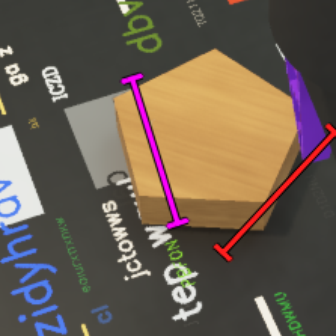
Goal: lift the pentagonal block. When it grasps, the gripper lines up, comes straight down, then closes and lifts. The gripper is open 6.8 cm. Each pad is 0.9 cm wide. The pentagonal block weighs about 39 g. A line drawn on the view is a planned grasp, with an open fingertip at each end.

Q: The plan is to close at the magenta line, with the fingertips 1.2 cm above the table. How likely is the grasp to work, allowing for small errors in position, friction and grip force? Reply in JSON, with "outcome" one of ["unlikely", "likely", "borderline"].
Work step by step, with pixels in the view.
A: Open fingertips: (132, 78) and (177, 223)
Way in: clear.
The fingers overlap it by 0.7 cm from their tips.
Width at the pads: 5.4 cm
Once gripped, the pads press on it about 20° from head-on.
Weight: about 39 g
Center of mass: (208, 143), 2.0 cm horizontally from the middle of where it's gripped
The pads can hold that.
Answer: {"outcome": "likely"}
